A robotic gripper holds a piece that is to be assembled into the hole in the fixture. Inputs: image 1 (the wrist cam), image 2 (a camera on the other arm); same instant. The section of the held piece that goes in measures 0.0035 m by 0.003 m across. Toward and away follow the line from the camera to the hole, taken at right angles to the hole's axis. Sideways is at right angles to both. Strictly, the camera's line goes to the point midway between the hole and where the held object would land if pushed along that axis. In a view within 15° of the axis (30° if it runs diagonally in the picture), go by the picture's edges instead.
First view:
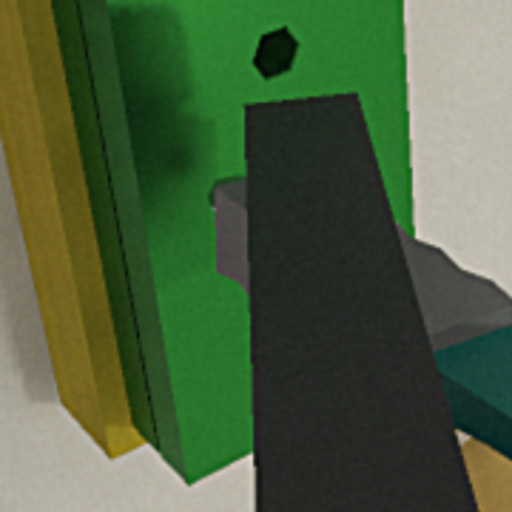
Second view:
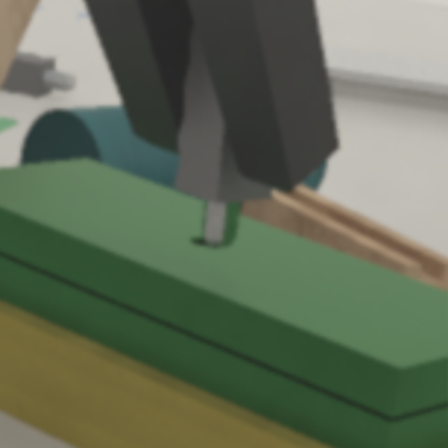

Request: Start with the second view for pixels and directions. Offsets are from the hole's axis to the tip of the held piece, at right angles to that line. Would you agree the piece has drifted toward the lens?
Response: Yes
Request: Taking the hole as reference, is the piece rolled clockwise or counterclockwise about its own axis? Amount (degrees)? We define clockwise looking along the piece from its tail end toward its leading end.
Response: 8° clockwise
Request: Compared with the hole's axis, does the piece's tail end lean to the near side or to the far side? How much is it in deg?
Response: 0°
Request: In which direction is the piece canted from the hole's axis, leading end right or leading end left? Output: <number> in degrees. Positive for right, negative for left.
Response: 2
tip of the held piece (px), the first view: (223, 191)
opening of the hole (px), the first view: (276, 54)
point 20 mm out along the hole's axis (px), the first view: (466, 157)
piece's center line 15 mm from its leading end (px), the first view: (349, 280)
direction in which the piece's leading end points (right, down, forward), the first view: [-0.52, -0.36, 0.77]
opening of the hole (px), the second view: (208, 242)
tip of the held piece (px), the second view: (218, 243)
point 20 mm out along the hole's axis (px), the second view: (238, 41)
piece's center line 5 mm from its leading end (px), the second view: (223, 191)
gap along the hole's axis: 2.7 mm
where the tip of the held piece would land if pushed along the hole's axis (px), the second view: (213, 271)
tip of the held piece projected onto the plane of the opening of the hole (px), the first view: (203, 177)
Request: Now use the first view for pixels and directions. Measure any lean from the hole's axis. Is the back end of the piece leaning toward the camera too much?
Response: Yes
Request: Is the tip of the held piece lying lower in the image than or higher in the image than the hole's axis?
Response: lower
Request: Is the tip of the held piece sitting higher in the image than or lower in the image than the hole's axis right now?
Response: lower
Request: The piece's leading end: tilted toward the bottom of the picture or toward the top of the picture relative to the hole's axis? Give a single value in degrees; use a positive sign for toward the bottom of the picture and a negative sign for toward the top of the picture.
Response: 1
